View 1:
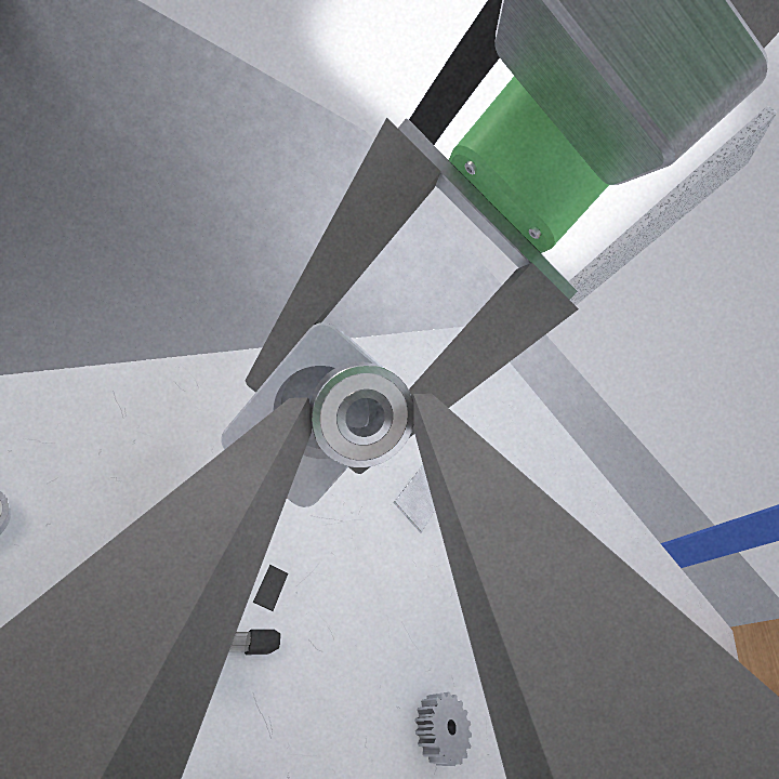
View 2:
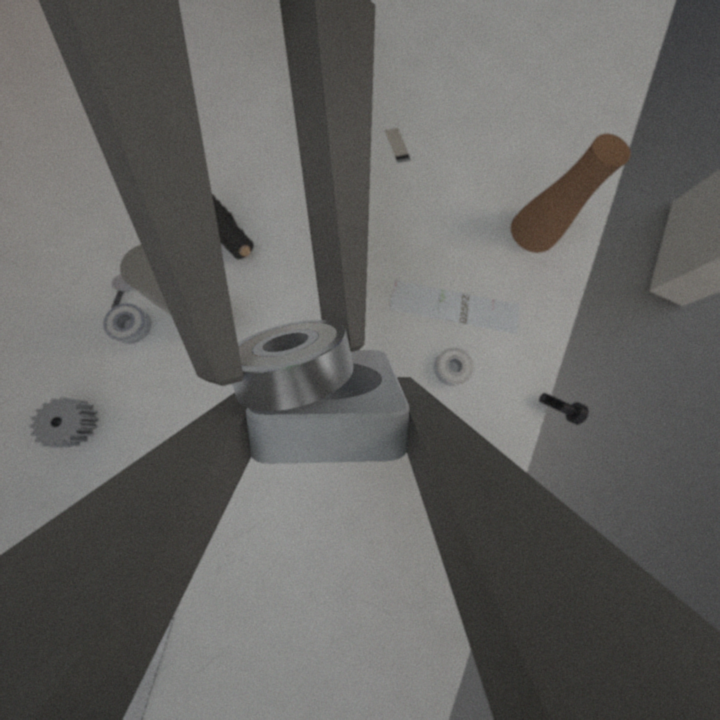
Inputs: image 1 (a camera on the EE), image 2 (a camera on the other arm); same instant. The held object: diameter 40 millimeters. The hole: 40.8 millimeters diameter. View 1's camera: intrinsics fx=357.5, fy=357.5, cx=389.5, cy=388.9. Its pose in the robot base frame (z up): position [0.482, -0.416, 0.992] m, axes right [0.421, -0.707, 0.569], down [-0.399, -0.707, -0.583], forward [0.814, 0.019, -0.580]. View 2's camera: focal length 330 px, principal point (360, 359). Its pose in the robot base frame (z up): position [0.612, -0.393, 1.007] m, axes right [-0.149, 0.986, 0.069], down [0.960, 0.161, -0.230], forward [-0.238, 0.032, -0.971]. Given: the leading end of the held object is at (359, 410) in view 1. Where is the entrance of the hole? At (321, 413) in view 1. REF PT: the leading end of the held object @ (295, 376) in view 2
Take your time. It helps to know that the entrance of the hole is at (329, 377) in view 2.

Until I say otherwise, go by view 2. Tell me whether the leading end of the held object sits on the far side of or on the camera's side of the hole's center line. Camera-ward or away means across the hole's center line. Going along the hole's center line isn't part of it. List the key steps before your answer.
View 2: leading end at (295, 376), hole at (329, 377)
View 1: leading end at (359, 410), hole at (321, 413)
Let g be the gap along the axis, d the offset away from view 2's camera, and s the offset to the right in view 2
s ≈ -11.9 mm
In view 2 it looks 0.8 mm out along the axis: 0.94 g + 0.35 d + 0.02 s = 0.8
In view 1 it looks -9.2 mm out along the axis: 0.26 g + 0.97 d - 0.03 s = -9.2
Solving: g = 5.3 mm, d = -11.3 mm
Answer: camera's side
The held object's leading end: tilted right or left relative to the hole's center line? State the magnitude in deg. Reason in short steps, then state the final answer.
Leading end at (295, 376)
10 mm back along its center line: (288, 350)
If it were straight, that would be at (294, 348)
The difference has a component of 5.9 px left
At about 3.09 px/mm, that's 5.9 / 3.09 = 1.9 mm
Its back end leans asin(1.9 / 10) = 11° that way, so its leading end points right
Answer: 11° right
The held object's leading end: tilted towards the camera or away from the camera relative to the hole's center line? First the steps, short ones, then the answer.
If it were straight, the held object would be seen about 70° from end-on
It's seen about 64° from end-on
Its back end leans 70 - 64 = 6° towards the camera, so its leading end points away from the camera
Answer: away
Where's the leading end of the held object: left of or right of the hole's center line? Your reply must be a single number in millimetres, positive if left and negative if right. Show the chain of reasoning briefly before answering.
Leading end at (295, 376), hole at (329, 377)
Gap along the axis ≈ 5.2 mm
Pushed straight in, it lands at (296, 390)
Its miss has a component of 32.9 px left
Scale that way ≈ 2.77 px/mm
Offset = 32.9 / 2.77 = 11.9 mm
Answer: 11.9
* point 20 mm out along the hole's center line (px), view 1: (313, 425)
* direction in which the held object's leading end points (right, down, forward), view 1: [-0.27, -0.16, 0.95]
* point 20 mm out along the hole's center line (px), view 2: (327, 326)
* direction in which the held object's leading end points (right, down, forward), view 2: [0.17, 0.89, 0.43]
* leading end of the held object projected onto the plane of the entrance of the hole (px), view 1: (359, 407)
